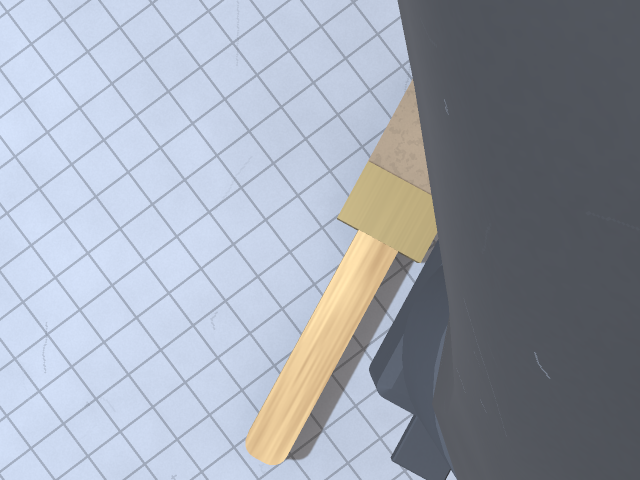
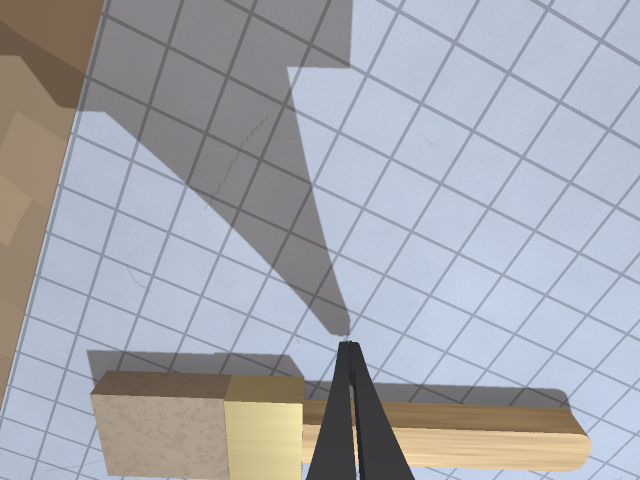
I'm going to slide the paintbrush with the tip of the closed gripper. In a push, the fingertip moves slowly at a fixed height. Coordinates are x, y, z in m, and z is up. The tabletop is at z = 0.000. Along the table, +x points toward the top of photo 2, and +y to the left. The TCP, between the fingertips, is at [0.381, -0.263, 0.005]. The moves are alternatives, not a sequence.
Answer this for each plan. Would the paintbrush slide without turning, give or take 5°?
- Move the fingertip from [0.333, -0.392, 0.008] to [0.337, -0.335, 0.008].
Yes.
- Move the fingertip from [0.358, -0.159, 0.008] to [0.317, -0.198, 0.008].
No.
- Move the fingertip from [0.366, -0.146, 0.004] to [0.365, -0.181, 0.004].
Yes.
